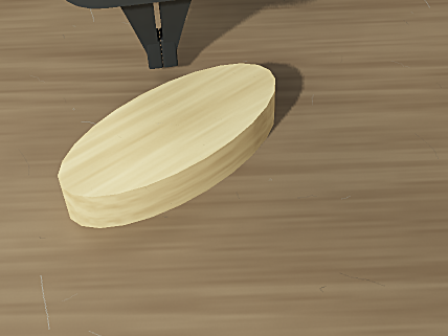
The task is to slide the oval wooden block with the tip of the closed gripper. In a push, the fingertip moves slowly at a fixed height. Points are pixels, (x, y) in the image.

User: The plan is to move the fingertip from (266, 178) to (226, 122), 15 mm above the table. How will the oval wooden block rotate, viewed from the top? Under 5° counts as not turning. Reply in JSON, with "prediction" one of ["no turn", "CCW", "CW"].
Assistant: {"prediction": "CCW"}
